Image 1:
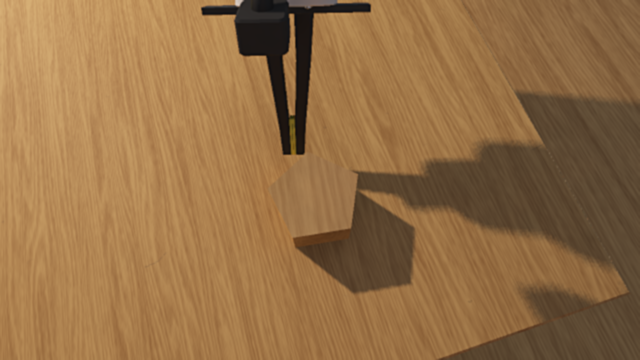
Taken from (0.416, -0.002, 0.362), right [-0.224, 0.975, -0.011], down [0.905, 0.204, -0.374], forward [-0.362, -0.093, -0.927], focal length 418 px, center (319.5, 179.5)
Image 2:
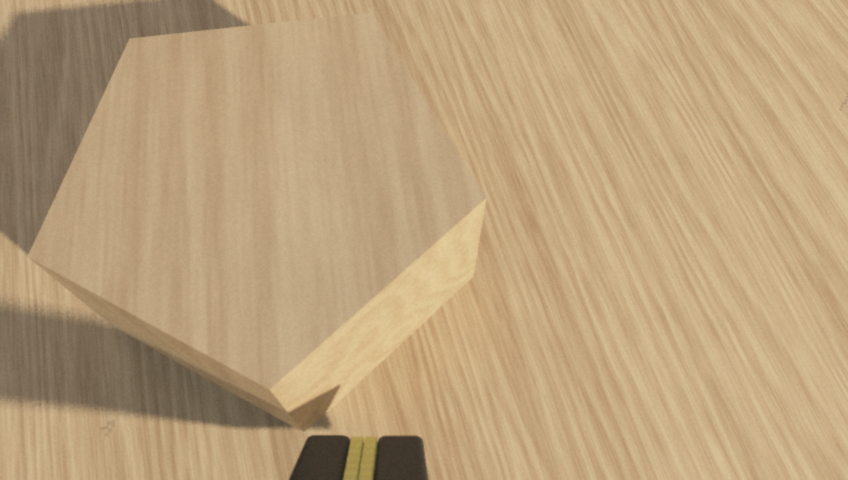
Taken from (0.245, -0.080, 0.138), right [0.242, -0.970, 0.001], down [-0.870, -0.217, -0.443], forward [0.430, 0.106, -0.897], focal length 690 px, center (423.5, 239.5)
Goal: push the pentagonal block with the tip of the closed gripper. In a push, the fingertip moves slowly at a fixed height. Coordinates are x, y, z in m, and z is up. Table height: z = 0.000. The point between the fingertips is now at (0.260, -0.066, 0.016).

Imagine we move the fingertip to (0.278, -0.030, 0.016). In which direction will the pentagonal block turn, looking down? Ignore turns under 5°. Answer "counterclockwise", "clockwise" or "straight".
clockwise

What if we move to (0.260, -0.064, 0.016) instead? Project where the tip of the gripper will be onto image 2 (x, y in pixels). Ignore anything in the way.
(351, 460)

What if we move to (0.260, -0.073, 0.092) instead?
(377, 326)
